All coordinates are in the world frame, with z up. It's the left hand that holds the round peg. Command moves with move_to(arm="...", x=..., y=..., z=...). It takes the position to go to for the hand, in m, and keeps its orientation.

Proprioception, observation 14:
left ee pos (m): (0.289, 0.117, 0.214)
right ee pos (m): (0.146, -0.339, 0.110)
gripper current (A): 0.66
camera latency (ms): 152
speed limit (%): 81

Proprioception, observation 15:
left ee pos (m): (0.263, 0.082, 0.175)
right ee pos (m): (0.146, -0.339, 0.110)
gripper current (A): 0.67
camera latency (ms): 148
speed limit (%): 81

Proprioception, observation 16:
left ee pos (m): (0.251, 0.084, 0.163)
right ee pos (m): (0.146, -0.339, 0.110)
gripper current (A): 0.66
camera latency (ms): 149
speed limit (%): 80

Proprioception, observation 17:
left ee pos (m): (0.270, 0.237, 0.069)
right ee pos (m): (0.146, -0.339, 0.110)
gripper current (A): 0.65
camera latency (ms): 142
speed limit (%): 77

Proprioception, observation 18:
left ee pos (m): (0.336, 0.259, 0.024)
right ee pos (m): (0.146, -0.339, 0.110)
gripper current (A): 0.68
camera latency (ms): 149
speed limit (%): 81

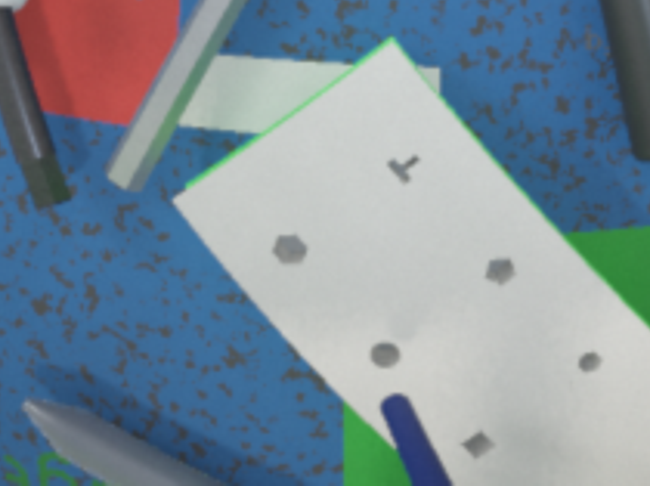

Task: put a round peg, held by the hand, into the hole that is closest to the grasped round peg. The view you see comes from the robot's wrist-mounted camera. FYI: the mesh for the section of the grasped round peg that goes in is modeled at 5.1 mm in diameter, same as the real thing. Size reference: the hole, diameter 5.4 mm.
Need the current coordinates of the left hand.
(0.336, 0.259, 0.024)
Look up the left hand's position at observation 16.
(0.251, 0.084, 0.163)
